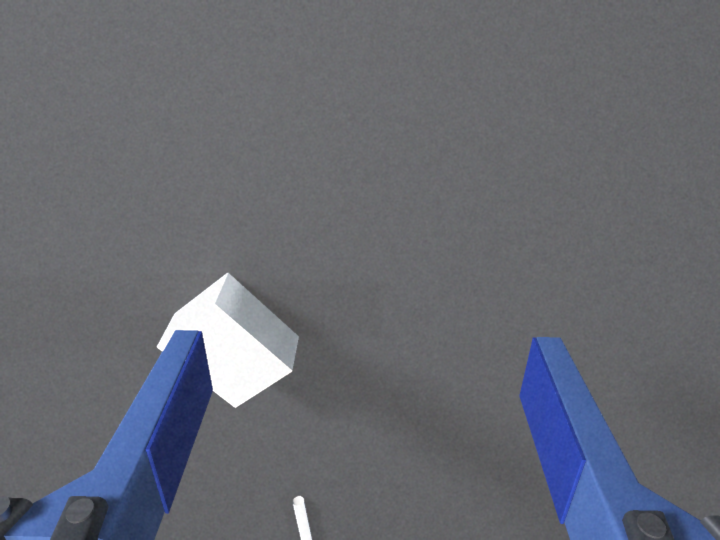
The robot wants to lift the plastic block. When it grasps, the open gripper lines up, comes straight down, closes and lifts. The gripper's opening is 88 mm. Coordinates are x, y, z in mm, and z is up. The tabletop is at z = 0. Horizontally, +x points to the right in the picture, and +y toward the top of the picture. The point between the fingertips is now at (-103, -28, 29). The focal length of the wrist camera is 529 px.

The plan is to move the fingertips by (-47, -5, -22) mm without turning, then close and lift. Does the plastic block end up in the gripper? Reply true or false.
true

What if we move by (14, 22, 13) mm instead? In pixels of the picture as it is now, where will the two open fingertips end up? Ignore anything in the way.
(240, 328) and (617, 335)

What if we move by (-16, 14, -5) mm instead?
(147, 307) and (470, 313)

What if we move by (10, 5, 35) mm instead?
(206, 453) and (615, 462)

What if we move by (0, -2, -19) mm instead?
(225, 324) and (509, 329)
